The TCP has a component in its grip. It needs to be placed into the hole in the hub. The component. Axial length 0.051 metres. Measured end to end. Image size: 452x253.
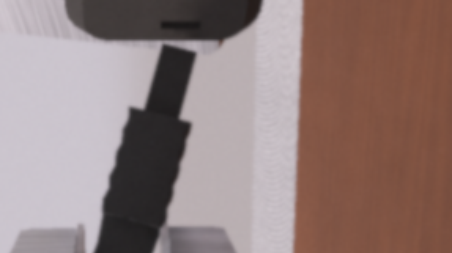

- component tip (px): (179, 48)
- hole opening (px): (180, 25)
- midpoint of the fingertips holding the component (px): (122, 245)
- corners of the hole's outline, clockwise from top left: (160, 21), (201, 21), (200, 29), (160, 29)
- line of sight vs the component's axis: 72°
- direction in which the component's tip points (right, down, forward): [0.26, -0.94, 0.23]
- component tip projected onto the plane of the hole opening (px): (179, 33)
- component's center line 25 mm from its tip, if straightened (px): (186, 240)
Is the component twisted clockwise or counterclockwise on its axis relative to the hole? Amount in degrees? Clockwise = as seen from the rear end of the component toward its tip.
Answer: clockwise, 1°
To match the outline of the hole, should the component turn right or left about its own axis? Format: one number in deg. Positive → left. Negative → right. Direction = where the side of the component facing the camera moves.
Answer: +1
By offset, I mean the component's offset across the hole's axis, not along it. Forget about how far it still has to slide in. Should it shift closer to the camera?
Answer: Yes
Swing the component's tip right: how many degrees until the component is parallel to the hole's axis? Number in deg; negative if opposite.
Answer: -17
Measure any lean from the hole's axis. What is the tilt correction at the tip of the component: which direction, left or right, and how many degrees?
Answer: Left, 17°
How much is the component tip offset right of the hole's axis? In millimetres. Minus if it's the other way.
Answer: -0.2
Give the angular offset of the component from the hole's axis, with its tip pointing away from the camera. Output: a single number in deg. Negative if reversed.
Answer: -16
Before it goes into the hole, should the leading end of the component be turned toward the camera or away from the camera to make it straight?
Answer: away
